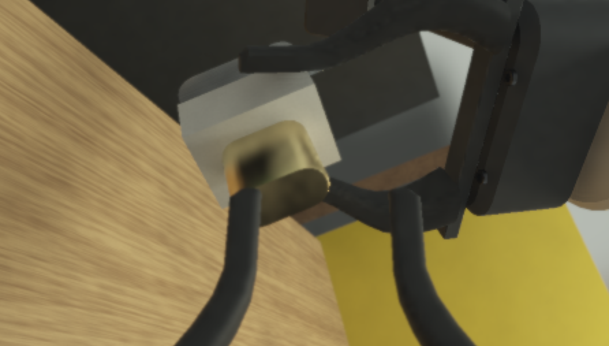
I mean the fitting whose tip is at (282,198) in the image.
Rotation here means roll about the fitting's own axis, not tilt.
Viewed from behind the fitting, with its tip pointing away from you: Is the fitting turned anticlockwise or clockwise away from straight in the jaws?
clockwise
